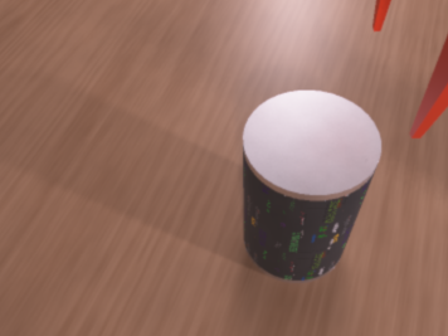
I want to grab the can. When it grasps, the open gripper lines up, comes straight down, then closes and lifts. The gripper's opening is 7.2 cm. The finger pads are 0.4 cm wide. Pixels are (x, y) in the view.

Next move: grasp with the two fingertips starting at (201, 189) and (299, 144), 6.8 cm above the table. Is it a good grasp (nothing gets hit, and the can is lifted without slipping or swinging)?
No.
